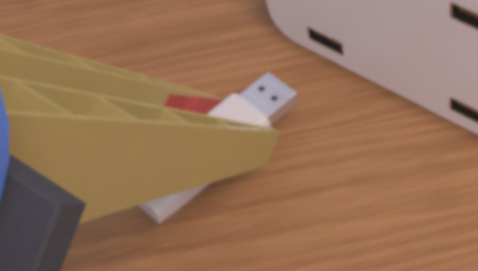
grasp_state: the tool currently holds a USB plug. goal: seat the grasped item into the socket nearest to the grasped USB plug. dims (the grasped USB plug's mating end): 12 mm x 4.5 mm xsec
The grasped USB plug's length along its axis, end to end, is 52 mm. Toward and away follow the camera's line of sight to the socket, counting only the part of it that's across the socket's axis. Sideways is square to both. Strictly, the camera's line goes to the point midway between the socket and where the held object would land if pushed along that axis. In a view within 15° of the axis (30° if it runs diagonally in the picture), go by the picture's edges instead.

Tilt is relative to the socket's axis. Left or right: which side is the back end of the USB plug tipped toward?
Left
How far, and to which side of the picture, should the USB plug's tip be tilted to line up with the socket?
7° to the left
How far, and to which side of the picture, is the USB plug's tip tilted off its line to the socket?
7° to the right
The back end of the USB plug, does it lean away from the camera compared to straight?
Yes
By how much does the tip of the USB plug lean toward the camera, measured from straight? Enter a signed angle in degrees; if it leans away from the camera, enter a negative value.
4°
